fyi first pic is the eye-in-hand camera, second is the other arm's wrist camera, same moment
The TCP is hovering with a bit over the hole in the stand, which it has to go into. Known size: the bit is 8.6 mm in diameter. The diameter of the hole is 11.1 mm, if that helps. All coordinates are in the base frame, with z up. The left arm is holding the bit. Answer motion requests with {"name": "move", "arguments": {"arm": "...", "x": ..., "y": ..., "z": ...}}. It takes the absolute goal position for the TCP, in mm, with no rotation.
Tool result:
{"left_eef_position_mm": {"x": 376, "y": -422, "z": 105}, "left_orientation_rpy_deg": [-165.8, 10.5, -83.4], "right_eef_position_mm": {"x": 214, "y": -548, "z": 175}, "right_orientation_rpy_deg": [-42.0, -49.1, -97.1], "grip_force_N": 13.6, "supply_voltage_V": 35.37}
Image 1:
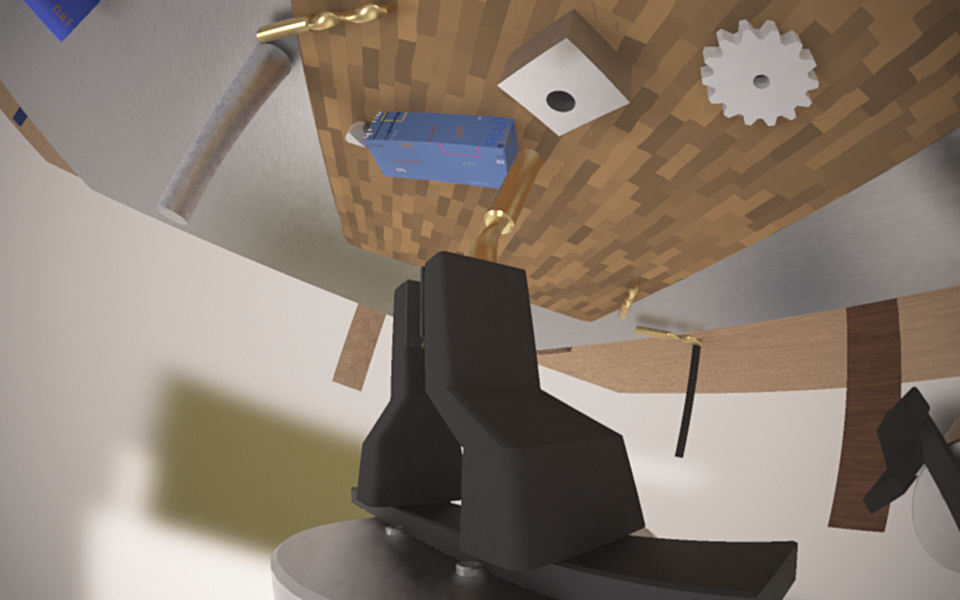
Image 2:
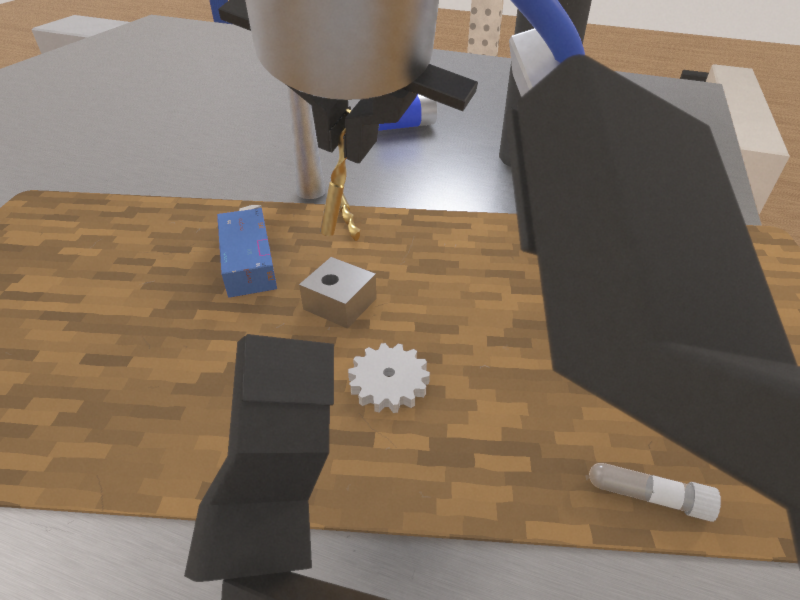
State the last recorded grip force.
13.6 N
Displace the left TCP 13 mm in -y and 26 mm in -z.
{"name": "move", "arguments": {"arm": "left", "x": 376, "y": -435, "z": 79}}
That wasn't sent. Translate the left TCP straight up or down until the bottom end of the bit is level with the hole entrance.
{"name": "move", "arguments": {"arm": "left", "x": 376, "y": -422, "z": 74}}
